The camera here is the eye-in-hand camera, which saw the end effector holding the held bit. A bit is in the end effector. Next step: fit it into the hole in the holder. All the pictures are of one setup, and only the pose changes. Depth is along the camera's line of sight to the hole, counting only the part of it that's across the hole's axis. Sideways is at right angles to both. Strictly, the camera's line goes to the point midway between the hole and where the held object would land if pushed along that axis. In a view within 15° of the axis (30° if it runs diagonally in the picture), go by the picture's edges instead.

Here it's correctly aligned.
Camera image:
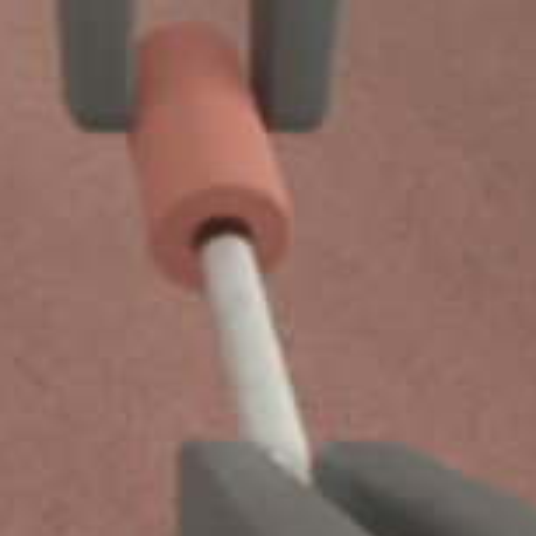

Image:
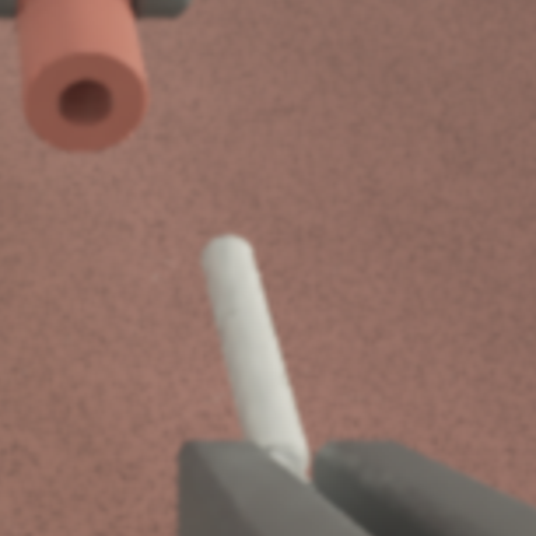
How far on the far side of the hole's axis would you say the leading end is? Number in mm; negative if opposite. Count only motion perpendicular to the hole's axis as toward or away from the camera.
3.0

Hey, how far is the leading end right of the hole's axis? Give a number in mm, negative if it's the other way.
10.6
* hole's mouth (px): (85, 103)
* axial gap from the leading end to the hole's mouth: 25.1 mm

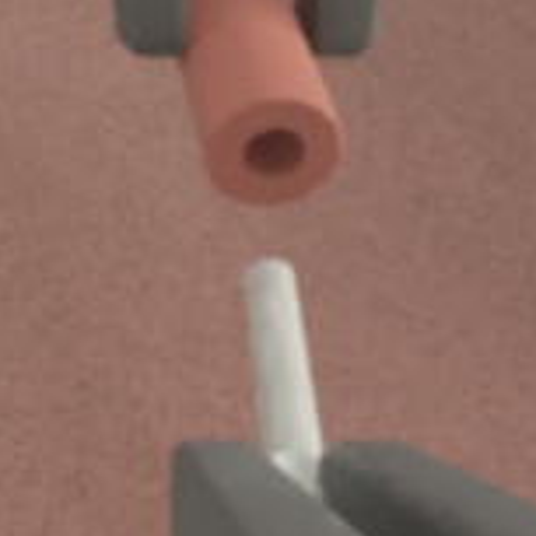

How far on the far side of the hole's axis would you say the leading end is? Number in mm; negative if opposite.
4.8

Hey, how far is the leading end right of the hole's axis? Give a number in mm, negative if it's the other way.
-4.1
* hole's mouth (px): (274, 153)
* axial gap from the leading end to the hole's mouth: 11.6 mm

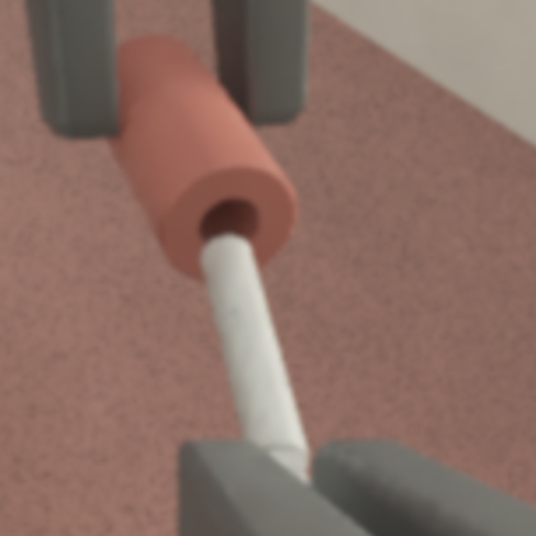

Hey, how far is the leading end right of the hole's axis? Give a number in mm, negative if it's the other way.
-1.7
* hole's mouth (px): (229, 225)
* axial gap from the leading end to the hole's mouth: 3.6 mm
